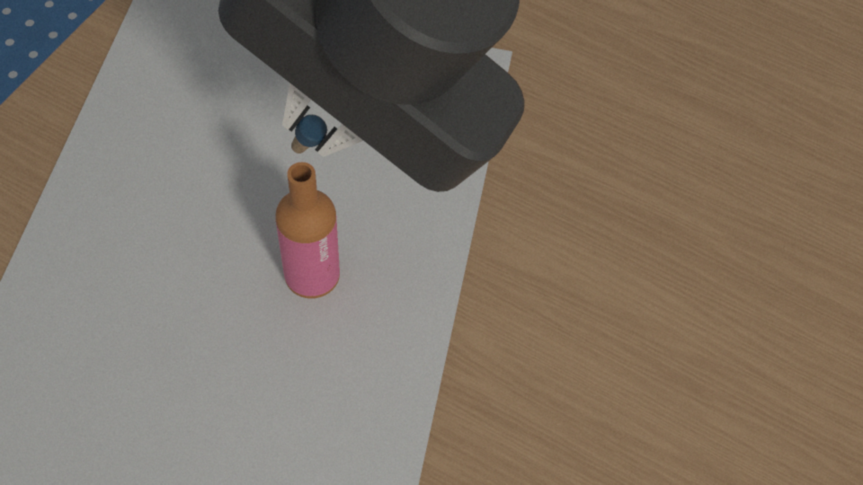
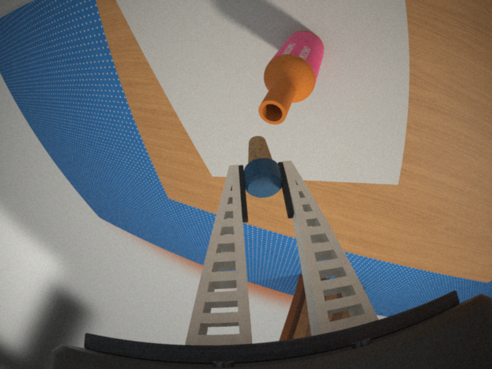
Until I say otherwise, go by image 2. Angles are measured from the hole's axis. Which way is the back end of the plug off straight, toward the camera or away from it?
Toward the camera, by 9°.

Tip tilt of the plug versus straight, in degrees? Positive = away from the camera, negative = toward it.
+9°

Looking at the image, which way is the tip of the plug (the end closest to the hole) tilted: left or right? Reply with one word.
left

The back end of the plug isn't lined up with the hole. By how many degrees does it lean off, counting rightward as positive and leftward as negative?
+23°

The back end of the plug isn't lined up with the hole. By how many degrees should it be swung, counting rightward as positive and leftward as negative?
-23°
